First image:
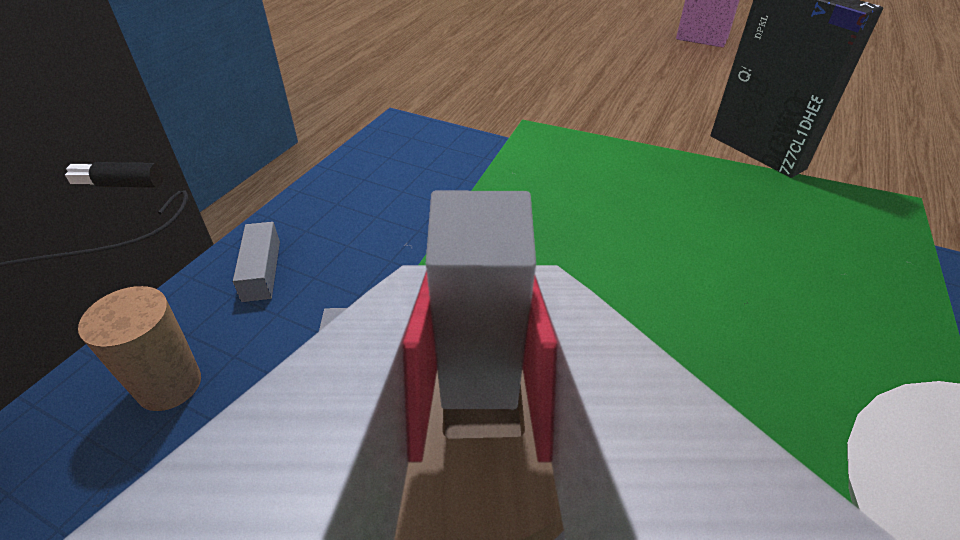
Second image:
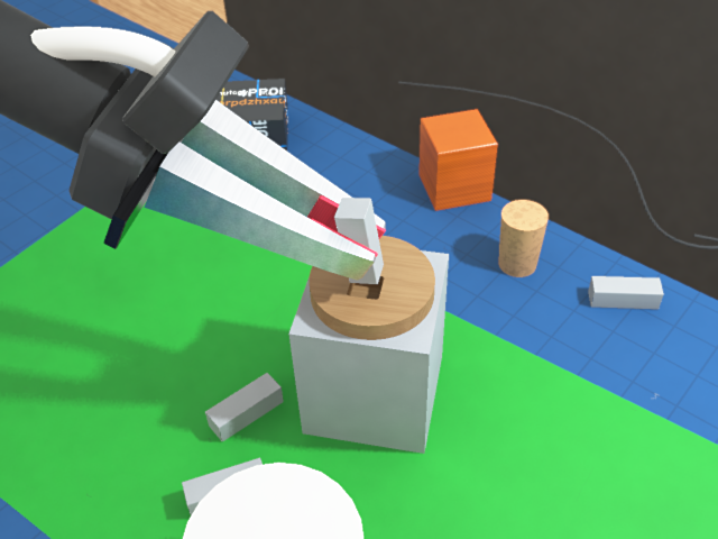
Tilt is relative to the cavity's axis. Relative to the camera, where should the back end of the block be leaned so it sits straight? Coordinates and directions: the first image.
Away from the camera
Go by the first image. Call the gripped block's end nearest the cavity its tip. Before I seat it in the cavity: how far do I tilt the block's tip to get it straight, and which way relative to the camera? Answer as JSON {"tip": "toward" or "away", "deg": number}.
{"tip": "toward", "deg": 7}
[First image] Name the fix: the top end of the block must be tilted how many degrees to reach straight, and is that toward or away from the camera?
7 degrees away from the camera
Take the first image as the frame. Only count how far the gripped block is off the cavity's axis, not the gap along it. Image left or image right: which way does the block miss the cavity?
Image left
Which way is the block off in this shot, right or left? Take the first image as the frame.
It's off to the left.
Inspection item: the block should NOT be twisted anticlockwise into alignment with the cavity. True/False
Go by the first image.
False
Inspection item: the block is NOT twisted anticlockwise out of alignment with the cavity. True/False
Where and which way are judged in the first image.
True
